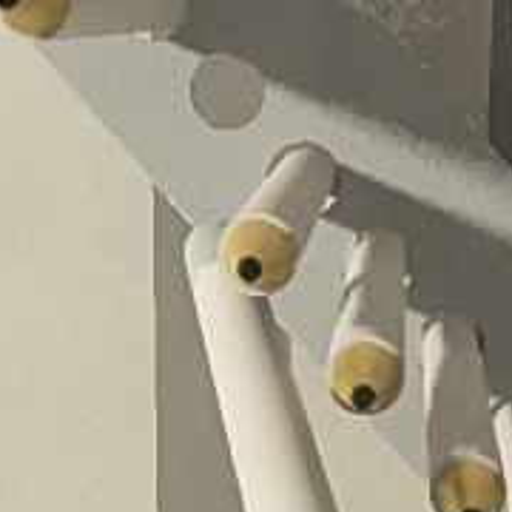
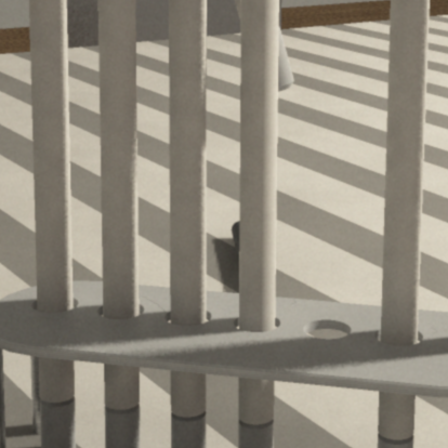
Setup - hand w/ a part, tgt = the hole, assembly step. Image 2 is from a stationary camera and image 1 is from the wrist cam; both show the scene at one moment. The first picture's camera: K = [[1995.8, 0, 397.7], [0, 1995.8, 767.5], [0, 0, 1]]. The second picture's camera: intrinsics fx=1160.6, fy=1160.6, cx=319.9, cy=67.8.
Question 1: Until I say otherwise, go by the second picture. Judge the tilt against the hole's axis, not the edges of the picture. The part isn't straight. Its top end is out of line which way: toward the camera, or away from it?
away
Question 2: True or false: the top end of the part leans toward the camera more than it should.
False
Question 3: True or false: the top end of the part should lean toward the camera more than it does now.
True
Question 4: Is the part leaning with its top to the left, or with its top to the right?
Top to the left
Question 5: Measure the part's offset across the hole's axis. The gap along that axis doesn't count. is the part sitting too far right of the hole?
no
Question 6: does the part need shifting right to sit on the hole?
yes
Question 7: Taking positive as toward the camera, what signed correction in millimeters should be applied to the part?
+10 mm
